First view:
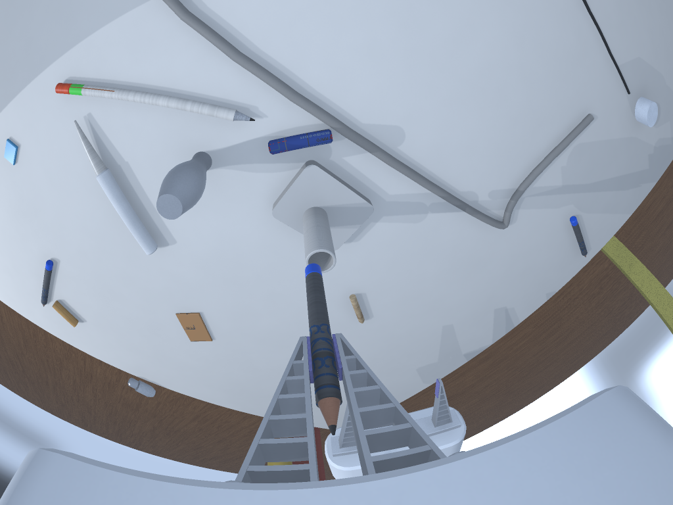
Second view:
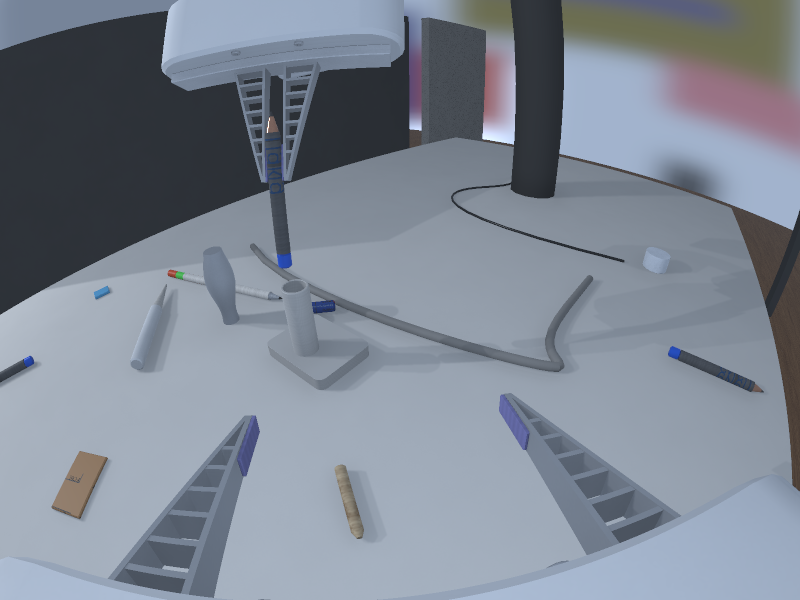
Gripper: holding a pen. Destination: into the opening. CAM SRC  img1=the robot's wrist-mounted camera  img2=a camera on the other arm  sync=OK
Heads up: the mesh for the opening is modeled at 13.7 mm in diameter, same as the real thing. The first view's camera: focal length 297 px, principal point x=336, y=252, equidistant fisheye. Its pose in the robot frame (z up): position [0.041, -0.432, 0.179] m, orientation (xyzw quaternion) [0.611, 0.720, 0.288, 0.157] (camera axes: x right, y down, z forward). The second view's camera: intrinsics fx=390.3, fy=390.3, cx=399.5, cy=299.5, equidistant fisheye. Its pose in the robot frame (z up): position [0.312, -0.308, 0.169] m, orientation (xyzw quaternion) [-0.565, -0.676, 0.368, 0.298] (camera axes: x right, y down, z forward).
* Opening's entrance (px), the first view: x=320, y=262
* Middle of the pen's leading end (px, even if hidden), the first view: x=313, y=269
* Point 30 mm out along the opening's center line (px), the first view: x=326, y=302
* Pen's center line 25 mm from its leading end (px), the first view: x=316, y=300
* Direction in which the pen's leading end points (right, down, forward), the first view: [-0.13, -0.50, 0.86]
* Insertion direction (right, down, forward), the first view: [-0.12, -0.61, 0.78]
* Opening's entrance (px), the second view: x=294, y=286
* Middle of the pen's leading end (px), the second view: x=285, y=266
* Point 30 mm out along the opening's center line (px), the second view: x=286, y=238
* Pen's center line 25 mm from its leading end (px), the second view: x=280, y=224
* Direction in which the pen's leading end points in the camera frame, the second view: [0.01, 0.90, 0.44]
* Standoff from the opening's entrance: 10.5 mm
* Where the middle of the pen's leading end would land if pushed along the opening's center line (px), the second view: x=288, y=282
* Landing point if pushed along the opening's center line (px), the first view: x=311, y=256
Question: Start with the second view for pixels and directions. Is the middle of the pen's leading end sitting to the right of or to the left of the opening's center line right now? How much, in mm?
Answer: 3.2 mm left
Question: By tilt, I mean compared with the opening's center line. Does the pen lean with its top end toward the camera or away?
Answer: away
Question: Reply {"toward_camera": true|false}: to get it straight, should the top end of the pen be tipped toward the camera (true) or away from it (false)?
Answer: {"toward_camera": true}
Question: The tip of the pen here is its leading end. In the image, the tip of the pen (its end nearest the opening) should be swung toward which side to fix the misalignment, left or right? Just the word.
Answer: right
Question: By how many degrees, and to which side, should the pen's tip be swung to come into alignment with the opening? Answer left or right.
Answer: 2 degrees, right
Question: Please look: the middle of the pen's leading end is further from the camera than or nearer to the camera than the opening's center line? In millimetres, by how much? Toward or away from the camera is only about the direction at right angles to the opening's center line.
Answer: 5.7 mm further
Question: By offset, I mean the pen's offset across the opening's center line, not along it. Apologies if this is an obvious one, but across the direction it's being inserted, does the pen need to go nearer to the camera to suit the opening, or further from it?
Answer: nearer
